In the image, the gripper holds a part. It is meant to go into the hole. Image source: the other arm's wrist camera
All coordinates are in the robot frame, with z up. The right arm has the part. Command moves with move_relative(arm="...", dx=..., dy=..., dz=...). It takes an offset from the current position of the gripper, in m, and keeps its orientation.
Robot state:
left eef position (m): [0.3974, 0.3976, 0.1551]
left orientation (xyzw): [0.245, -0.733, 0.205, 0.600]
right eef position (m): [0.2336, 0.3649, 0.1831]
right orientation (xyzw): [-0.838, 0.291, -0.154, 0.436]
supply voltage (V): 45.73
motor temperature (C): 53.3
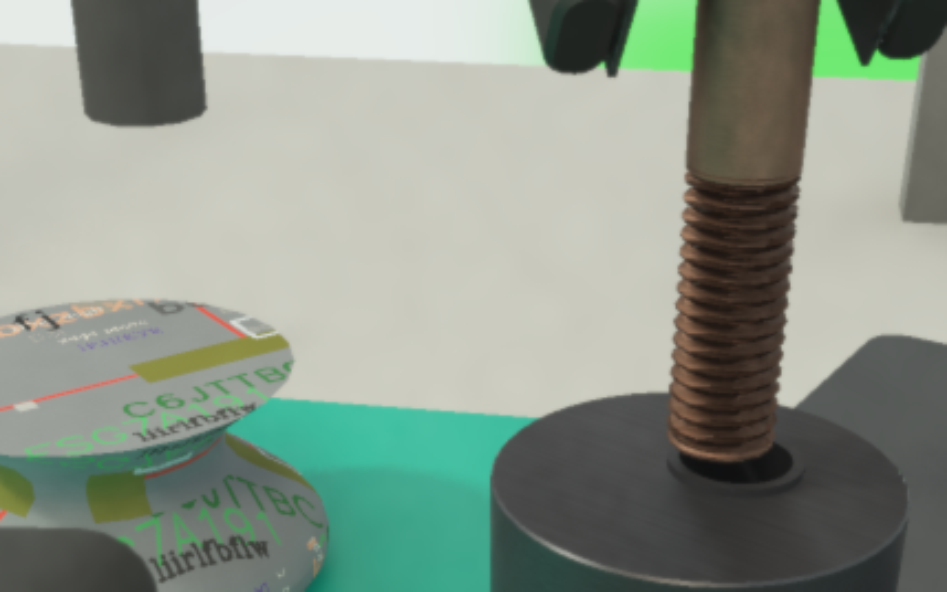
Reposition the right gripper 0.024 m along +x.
move_relative(arm="right", dx=0.0240, dy=0.0000, dz=0.0000)
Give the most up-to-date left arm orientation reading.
[0.245, -0.733, 0.205, 0.600]
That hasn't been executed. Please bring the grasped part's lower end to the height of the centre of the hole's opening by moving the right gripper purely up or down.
move_relative(arm="right", dx=0.0000, dy=0.0000, dz=-0.0036)
